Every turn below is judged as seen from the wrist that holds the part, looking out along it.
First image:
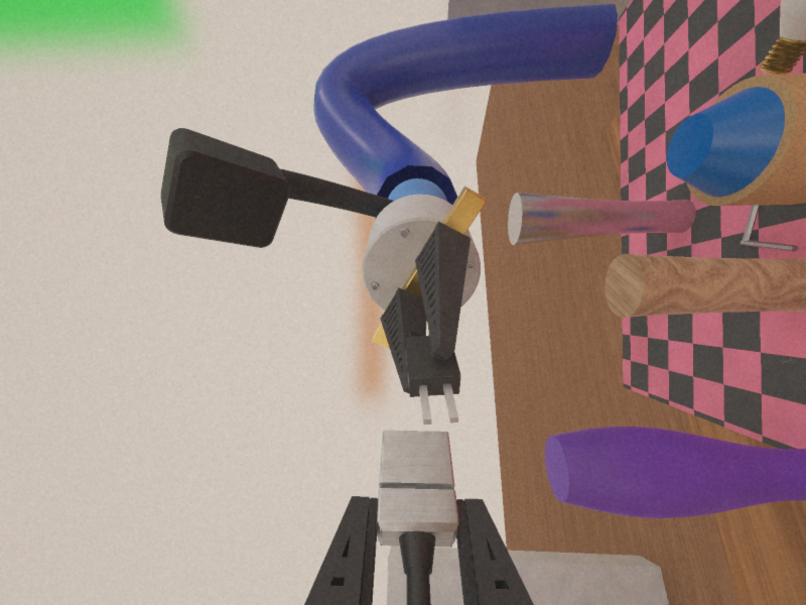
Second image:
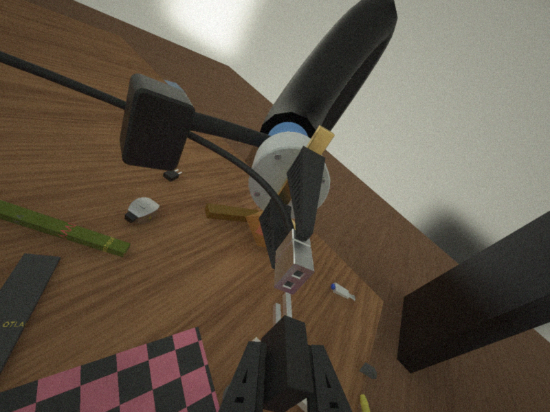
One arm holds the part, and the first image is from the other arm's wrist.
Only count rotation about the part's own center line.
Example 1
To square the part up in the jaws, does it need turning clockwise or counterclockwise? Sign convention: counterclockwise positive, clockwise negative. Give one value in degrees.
29

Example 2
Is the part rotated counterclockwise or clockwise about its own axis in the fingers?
Clockwise
